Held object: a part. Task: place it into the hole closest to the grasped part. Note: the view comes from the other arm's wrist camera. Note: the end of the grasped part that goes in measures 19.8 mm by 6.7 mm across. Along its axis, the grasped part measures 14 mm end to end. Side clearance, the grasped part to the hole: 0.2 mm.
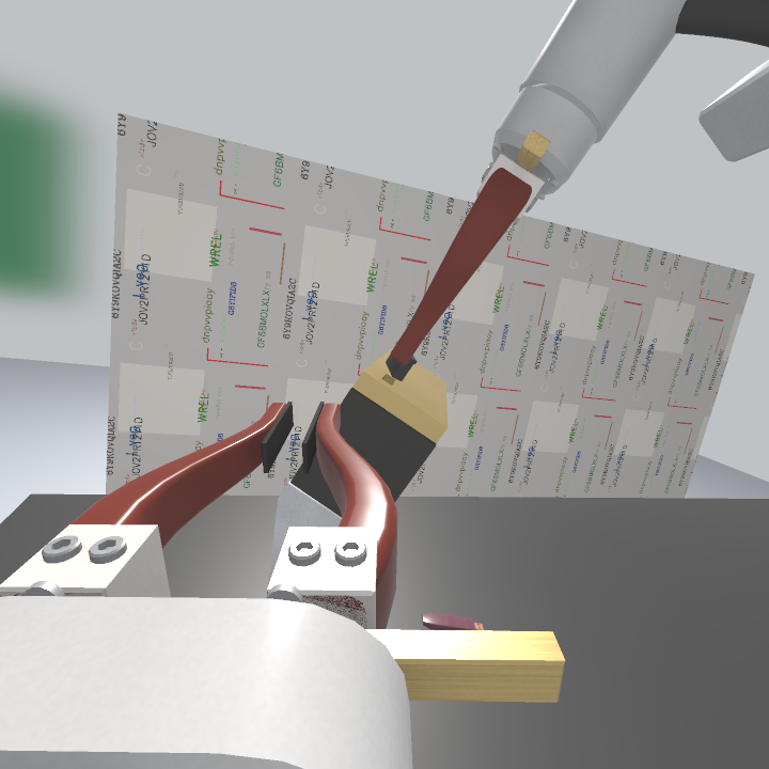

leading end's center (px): (393, 371)
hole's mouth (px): (389, 379)
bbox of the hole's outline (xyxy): [381, 373, 395, 385]
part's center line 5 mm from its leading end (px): (397, 364)
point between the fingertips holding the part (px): (401, 356)
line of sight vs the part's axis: 74.3°
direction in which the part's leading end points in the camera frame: [-0.52, 0.80, 0.30]
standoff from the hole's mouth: 6.6 mm
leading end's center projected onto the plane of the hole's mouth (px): (386, 381)
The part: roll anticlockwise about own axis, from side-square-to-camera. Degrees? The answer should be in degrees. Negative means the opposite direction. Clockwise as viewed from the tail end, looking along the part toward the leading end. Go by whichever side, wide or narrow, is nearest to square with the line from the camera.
24.8
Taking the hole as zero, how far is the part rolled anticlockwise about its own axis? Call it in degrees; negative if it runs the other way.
25.7
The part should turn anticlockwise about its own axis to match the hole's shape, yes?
no
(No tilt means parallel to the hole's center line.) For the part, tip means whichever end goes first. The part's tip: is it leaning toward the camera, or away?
away
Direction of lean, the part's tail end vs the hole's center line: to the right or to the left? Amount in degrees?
left, 0.2°
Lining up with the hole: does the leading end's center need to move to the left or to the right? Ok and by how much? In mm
right, 0.4 mm
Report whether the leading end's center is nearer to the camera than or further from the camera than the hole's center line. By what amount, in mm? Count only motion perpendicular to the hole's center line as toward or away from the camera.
Unclear from this view: somewhere between 12.0 mm nearer and 2.0 mm further. A closer look or another angle would help.
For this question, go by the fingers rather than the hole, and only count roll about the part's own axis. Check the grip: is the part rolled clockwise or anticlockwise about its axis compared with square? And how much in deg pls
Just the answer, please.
anticlockwise, 25.7°
